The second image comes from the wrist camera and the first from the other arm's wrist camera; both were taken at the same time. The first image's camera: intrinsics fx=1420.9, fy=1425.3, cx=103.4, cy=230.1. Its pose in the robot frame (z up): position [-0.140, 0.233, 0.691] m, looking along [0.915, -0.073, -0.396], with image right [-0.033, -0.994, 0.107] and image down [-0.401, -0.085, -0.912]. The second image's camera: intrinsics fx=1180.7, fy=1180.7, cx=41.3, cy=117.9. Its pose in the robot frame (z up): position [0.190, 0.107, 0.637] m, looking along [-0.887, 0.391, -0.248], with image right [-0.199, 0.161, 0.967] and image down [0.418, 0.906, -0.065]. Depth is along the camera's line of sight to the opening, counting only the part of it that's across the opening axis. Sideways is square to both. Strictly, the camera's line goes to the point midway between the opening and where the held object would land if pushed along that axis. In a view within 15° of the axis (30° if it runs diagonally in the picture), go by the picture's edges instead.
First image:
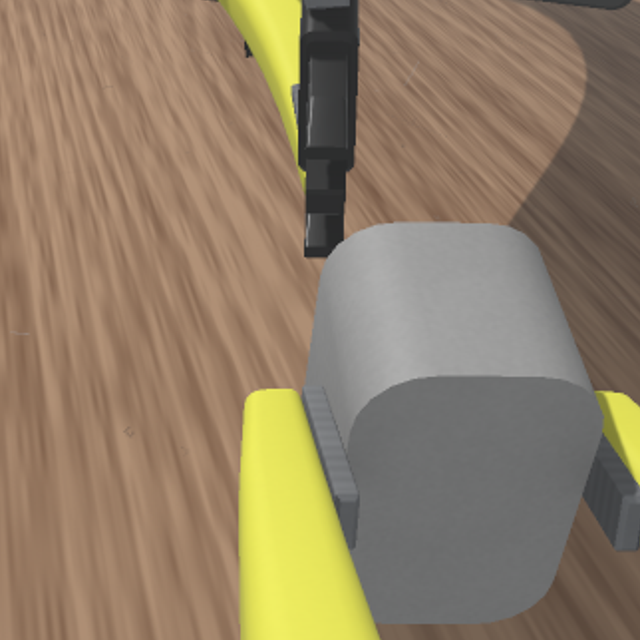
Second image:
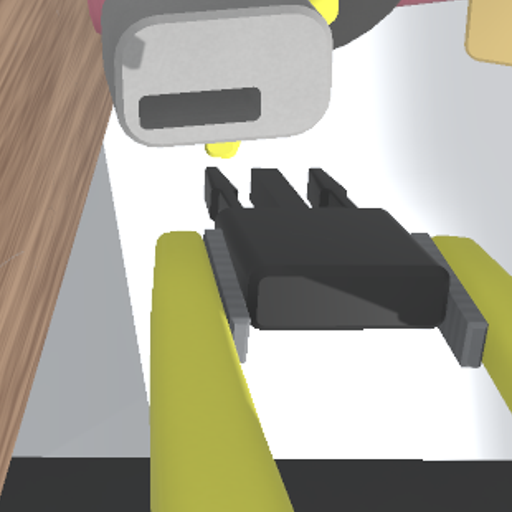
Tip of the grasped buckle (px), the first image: (325, 204)
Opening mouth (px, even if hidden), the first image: (367, 372)
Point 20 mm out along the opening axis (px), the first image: (343, 263)
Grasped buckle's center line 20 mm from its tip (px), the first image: (327, 117)
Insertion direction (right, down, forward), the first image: [0.00, 0.62, -0.79]
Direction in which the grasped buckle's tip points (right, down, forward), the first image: [-0.14, 0.62, -0.78]
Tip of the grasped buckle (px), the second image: (262, 183)
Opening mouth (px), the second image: (200, 108)
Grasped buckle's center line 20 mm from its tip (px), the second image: (296, 228)
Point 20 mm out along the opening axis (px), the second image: (222, 157)
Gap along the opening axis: 25.7 mm
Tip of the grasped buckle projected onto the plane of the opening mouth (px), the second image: (229, 118)
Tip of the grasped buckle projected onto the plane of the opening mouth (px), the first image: (353, 340)
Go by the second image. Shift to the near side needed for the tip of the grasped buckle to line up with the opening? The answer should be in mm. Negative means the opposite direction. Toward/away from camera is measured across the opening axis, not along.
4.0
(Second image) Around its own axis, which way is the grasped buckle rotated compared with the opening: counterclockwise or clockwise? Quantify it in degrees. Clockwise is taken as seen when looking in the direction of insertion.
Clockwise, 5°
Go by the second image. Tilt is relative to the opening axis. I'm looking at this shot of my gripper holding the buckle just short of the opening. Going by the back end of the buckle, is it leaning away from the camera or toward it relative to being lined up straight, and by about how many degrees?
Toward the camera, 7°
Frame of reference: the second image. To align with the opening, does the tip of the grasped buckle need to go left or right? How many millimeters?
Left, 3.8 mm
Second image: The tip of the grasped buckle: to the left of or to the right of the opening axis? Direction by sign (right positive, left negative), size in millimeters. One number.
3.8
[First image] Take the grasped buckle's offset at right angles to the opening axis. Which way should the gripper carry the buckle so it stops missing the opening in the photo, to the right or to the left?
It should carry it to the right.
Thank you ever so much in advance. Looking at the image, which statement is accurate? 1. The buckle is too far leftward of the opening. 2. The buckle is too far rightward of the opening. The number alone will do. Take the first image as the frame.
1
